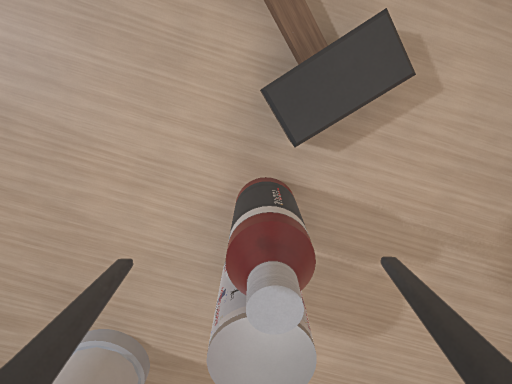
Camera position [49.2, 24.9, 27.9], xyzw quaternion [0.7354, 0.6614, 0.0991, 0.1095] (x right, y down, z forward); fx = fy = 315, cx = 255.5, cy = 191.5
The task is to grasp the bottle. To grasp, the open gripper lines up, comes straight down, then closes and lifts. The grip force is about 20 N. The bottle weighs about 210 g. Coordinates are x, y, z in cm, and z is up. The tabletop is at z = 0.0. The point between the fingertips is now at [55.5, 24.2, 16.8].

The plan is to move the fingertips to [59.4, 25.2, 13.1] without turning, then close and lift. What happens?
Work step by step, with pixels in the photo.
Open fingertips: [191, 291] and [371, 289]
Their height above the table: 13.1 cm
Way in: clear.
The fingers overlap it by 1.9 cm from their tips.
Width at the pads: 2.8 cm
Once gripped, the pads press on it about 5° from head-on.
Weight: about 210 g
Center of mass: [268, 234], 0.2 cm horizontally from the middle of where it's gripped
The pads can hold that.
Answer: It's held firmly, and lifts cleanly.

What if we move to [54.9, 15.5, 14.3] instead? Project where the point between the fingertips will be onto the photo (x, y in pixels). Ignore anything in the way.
[73, 242]

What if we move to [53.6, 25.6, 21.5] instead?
[306, 288]
